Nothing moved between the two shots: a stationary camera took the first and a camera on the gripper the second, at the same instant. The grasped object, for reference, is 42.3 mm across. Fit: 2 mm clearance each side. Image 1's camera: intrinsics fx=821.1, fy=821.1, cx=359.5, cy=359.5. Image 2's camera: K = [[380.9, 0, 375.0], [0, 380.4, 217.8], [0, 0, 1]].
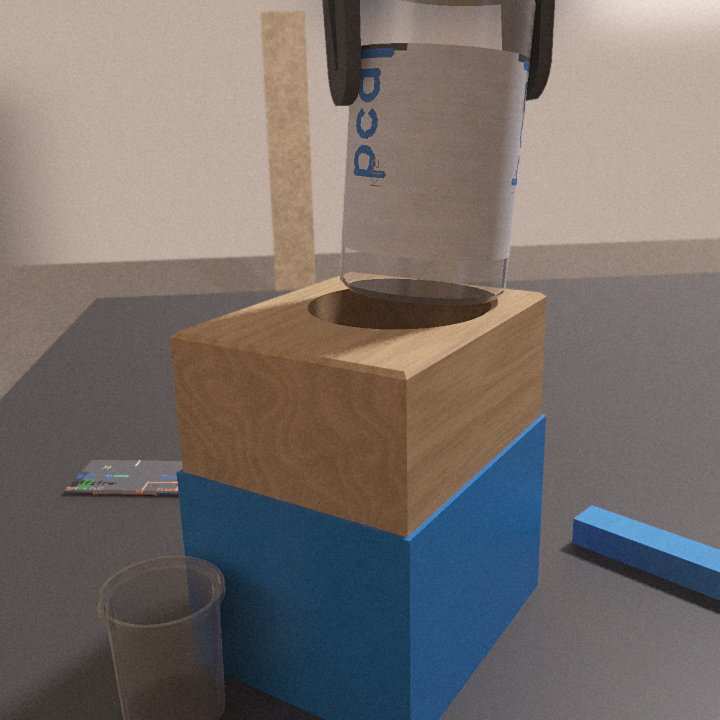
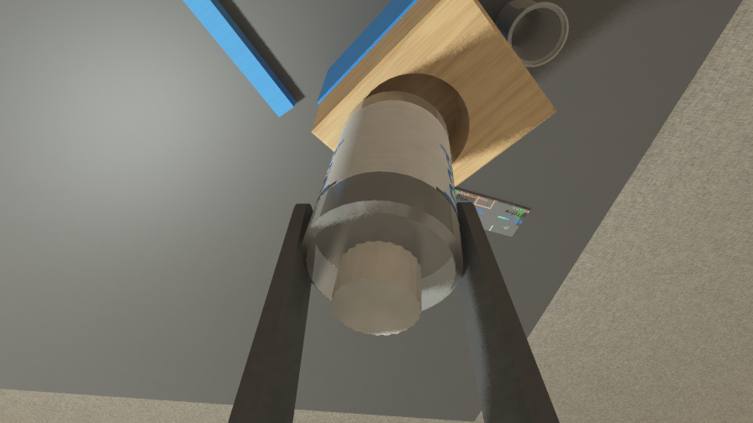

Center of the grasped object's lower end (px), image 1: [421, 290]
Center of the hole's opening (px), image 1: [398, 304]
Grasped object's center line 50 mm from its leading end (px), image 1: [437, 86]
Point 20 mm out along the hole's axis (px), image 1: [397, 225]
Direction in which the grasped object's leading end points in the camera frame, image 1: [-0.06, 0.97, 0.25]
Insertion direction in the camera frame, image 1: [0.02, 0.95, 0.31]
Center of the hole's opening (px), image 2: [411, 132]
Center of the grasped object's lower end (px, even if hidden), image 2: [394, 140]
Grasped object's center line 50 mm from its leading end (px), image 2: [385, 218]
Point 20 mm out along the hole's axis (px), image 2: [416, 155]
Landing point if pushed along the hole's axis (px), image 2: [394, 138]
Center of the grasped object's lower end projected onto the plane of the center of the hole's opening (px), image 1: [421, 300]
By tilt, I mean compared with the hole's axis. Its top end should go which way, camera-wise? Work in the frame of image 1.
Toward the camera.
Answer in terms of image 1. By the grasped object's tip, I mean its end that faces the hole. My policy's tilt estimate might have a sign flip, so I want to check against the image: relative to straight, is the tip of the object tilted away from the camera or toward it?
The tip is tilted toward the camera.
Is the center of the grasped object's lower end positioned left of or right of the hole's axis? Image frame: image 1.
Right
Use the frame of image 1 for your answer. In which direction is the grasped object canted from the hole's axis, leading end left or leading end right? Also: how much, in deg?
Left, 4.7°
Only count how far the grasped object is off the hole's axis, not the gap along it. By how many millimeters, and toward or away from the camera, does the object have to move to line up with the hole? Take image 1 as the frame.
5 mm toward the camera.
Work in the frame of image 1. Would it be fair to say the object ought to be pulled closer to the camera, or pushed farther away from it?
pulled
